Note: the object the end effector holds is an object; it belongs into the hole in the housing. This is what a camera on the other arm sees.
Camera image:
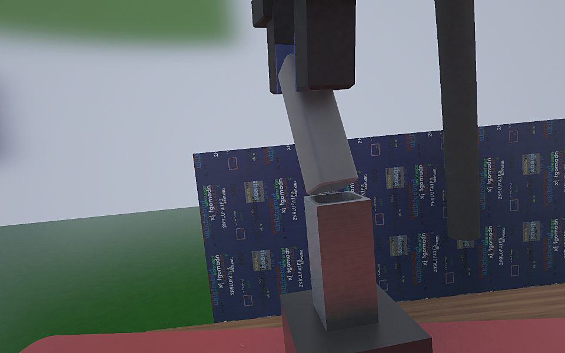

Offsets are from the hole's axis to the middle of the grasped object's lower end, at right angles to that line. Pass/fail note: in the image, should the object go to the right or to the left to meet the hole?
To the right

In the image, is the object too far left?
Yes

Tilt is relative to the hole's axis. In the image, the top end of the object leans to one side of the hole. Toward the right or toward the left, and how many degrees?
Toward the left, 10.3°

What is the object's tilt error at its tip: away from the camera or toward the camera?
The tip is off by 18.5° toward the camera.

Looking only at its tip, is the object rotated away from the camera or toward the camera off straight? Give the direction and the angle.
Toward the camera, 18.5°
